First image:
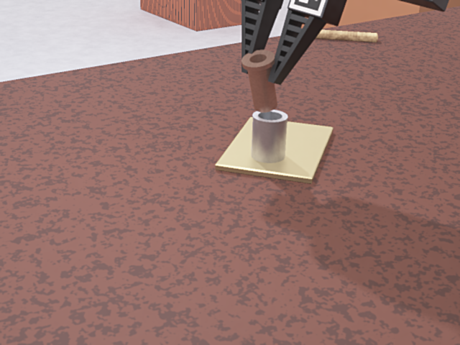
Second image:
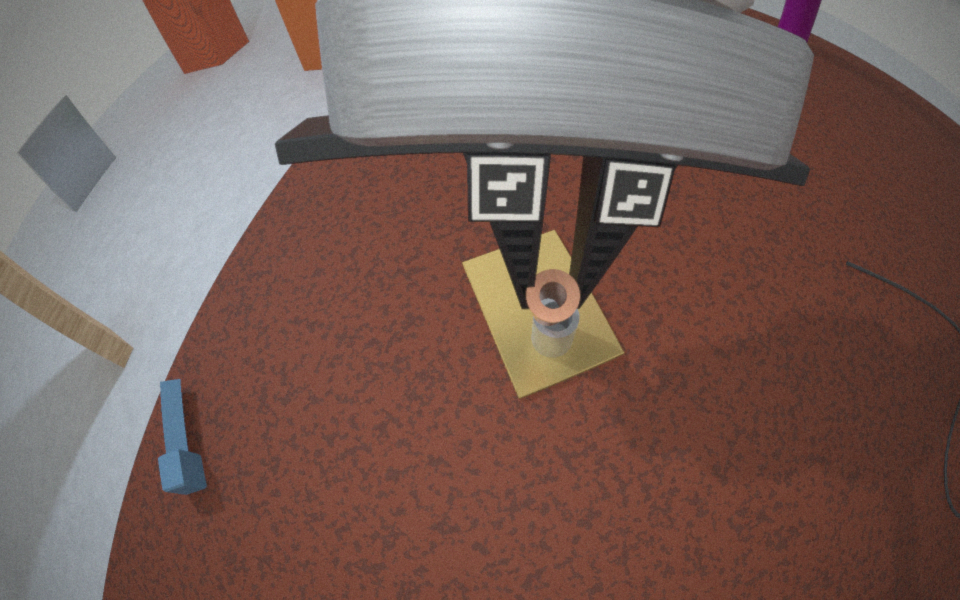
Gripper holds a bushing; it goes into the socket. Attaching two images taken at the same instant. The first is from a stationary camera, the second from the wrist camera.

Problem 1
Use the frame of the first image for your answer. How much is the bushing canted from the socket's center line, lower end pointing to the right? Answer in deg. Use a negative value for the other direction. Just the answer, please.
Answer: 10

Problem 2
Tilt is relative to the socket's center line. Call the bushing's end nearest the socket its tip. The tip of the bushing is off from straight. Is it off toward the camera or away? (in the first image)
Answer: away
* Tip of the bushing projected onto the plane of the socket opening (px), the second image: [547, 314]
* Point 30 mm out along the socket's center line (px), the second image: [564, 269]
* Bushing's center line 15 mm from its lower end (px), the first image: [261, 77]

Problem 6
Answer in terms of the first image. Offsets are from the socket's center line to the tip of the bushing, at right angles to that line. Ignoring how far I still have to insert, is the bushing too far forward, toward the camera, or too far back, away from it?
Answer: It's too far back.
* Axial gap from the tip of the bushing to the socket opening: 0.004 m
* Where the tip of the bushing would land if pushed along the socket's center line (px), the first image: [265, 113]
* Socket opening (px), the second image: [556, 316]
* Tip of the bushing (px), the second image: [548, 309]
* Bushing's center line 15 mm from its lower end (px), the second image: [550, 301]

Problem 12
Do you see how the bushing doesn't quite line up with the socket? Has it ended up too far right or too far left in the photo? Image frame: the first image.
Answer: It's ended up too far left.

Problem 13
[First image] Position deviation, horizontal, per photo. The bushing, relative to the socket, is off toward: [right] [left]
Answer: Left
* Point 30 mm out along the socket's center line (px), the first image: [273, 51]
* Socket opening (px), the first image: [270, 115]
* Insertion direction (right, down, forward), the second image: [0.09, 0.46, 0.88]
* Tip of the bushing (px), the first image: [265, 105]
